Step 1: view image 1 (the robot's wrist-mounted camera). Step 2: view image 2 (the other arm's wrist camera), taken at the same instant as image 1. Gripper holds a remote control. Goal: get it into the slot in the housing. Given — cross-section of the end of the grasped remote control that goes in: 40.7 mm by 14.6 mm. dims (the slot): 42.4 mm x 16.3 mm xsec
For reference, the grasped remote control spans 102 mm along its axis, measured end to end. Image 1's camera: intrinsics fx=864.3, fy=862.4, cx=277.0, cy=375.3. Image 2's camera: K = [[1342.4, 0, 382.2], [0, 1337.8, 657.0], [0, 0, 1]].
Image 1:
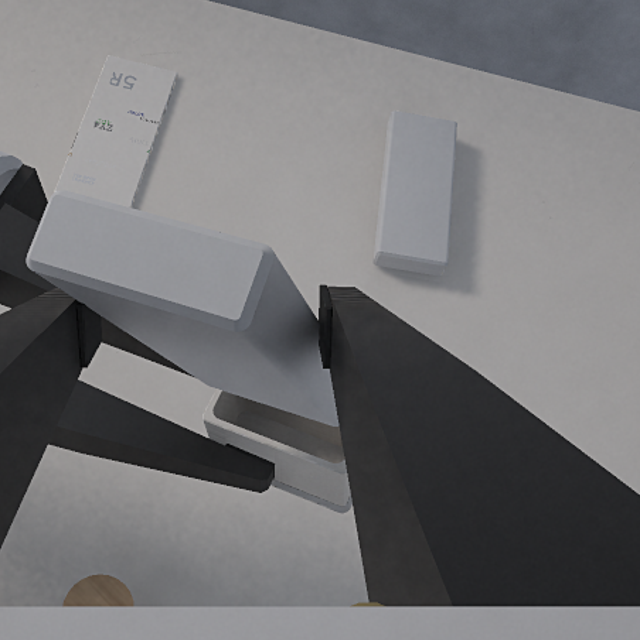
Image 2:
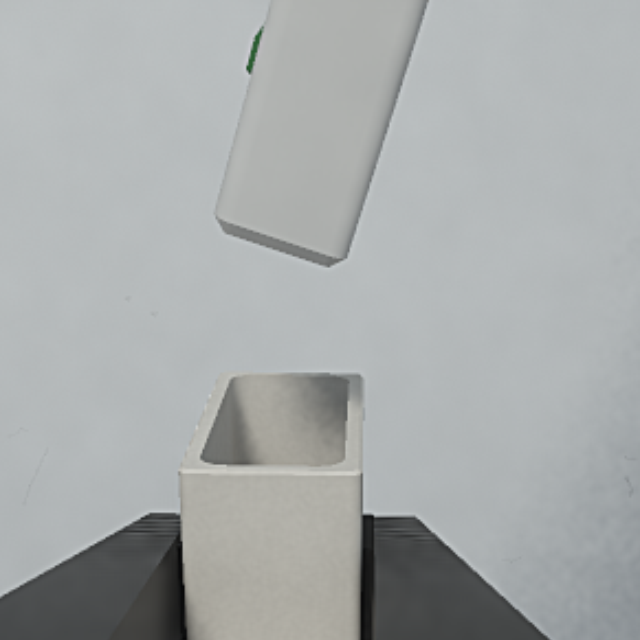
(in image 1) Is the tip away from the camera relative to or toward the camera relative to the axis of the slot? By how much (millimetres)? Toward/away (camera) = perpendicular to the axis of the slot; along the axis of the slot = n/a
0 mm

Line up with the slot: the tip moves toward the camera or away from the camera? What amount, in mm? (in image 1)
0 mm

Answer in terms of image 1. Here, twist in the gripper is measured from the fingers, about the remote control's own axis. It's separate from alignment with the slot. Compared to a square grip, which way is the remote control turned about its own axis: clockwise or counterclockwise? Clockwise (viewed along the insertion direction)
Clockwise

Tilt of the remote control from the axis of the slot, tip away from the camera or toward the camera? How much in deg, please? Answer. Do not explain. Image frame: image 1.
Away, 14.3°

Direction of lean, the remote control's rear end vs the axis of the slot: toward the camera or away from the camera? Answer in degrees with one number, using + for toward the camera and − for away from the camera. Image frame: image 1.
14.3

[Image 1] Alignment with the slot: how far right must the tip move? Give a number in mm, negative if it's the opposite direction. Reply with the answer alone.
0

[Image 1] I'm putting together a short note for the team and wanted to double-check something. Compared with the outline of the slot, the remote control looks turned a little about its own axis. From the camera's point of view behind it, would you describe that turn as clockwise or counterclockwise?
Counterclockwise

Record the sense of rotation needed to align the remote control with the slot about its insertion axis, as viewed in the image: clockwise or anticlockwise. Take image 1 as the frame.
clockwise
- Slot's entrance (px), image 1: [285, 417]
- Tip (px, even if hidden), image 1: [280, 381]
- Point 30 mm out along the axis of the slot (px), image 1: [279, 369]
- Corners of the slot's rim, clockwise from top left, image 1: [232, 370], [362, 418], [341, 466], [209, 415]
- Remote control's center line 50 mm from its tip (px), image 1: [230, 336]
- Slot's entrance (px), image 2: [281, 415]
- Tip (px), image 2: [281, 218]
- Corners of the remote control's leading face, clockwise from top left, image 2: [242, 177], [328, 206], [329, 268], [223, 232]
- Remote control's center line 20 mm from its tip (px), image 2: [333, 41]
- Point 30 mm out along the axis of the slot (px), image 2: [277, 161]
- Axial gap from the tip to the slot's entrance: 24 mm
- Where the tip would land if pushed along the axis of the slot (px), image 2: [284, 415]
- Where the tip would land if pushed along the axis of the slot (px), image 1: [284, 418]
